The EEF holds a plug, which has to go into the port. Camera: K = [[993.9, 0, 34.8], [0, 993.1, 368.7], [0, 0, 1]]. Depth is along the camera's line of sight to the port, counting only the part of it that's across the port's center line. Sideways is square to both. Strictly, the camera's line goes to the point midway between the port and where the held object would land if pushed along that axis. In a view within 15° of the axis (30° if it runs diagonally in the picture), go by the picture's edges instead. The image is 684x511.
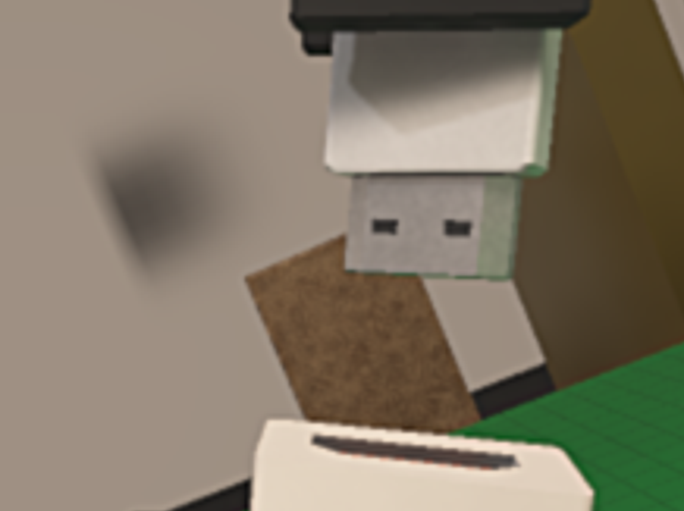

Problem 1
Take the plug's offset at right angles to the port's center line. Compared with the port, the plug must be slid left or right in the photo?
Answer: Right

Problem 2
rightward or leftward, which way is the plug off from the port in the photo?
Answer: leftward

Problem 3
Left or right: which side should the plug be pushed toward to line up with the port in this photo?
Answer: right

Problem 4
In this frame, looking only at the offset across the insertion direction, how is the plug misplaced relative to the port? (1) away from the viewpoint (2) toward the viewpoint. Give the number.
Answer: 1

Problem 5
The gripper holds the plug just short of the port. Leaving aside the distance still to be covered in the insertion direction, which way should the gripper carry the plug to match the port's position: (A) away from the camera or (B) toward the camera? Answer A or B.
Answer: B

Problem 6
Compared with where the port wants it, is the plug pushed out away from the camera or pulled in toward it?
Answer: Pushed out

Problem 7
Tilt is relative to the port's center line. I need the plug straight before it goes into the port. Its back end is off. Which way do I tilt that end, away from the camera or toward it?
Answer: Toward the camera.

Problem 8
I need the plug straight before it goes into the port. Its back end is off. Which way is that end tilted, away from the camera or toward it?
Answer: Away from the camera.

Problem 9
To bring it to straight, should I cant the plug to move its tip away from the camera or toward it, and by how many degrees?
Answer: Tip away from the camera, 4°
